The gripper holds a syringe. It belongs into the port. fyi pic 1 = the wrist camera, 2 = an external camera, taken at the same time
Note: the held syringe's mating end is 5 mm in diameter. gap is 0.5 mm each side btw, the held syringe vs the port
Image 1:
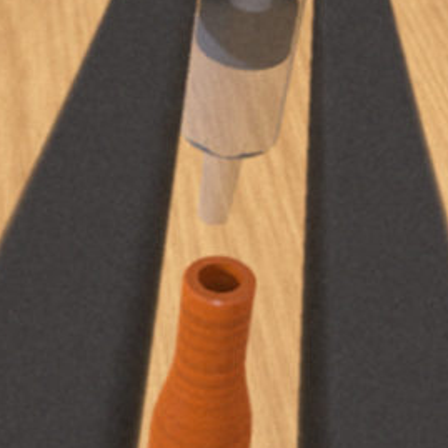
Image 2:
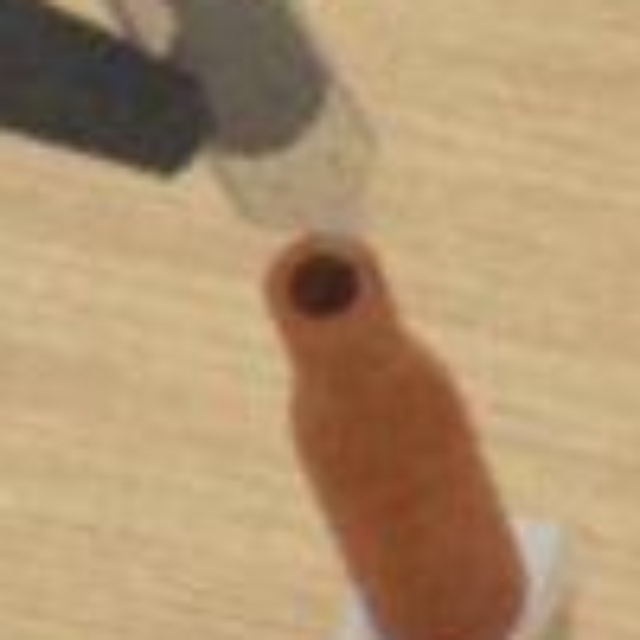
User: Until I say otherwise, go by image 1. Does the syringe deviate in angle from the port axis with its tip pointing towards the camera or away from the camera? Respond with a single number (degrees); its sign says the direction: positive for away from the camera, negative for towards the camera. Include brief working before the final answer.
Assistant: If it were straight, the syringe would be seen about 52° from end-on
It's seen about 47° from end-on
Its rear end leans 52 - 47 = 5° towards the camera, so its tip points away from the camera
So: 5
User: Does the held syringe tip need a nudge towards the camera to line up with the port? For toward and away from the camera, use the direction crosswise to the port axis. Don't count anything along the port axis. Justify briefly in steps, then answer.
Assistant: Image 1: tip at (213, 214), port at (220, 277)
Image 2: tip at (344, 235), port at (323, 284)
Let g be the gap along the axis, d the offset away from image 1's camera, and s the offset to the right in image 1
s ≈ -1.9 mm
In image 1 it looks 8.0 mm out along the axis: 0.75 g + 0.66 d = 8.0
In image 2 it looks 3.0 mm out along the axis: 0.43 g - 0.69 d - 0.59 s = 3.0
Solving: g = 8.4 mm, d = 2.5 mm
So: Yes
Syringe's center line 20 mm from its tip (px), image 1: (234, 94)
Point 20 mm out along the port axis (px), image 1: (235, 155)
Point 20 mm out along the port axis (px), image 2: (282, 183)
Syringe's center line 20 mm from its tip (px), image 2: (282, 133)
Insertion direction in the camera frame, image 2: [0.22, 0.43, 0.87]
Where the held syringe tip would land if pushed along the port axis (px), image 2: (360, 278)
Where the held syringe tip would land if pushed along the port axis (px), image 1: (207, 264)
